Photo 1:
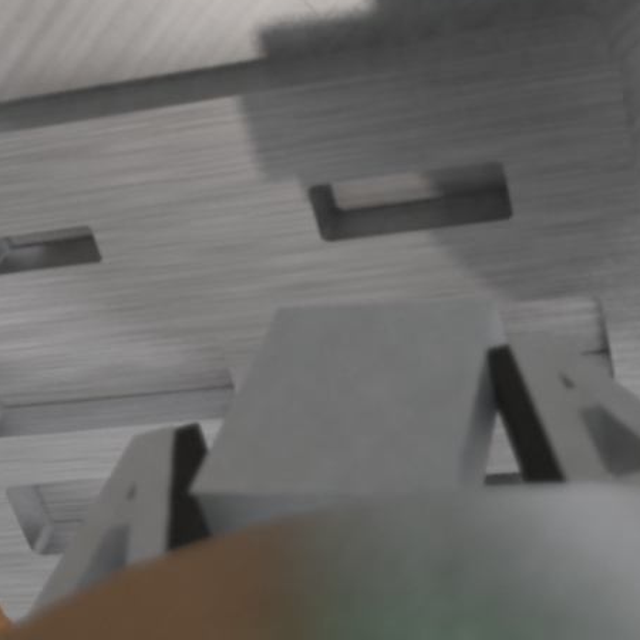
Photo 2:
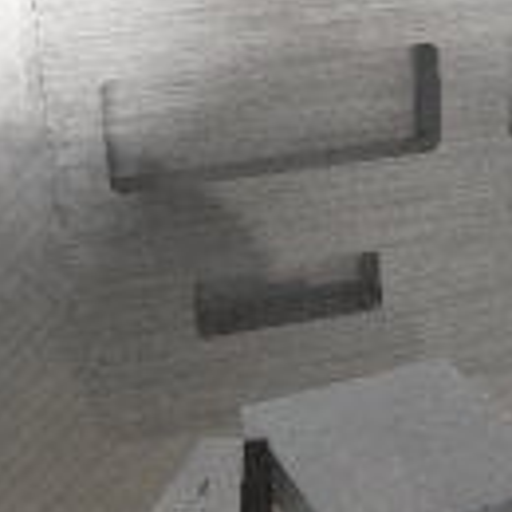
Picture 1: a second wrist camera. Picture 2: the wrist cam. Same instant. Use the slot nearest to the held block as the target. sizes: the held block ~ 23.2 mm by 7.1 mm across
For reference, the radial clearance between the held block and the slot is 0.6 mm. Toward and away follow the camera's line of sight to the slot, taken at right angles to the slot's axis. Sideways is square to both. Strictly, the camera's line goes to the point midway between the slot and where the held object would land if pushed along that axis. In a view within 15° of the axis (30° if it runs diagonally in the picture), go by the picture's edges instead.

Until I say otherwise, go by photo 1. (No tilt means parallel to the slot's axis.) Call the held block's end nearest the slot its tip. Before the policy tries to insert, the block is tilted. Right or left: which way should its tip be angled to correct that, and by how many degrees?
Left, 6 degrees
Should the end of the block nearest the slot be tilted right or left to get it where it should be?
left
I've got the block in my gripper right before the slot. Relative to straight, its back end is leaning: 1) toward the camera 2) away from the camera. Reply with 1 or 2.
2
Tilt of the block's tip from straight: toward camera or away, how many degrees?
Toward, 2°
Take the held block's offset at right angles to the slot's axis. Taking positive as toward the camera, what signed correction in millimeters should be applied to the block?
-1.3 mm
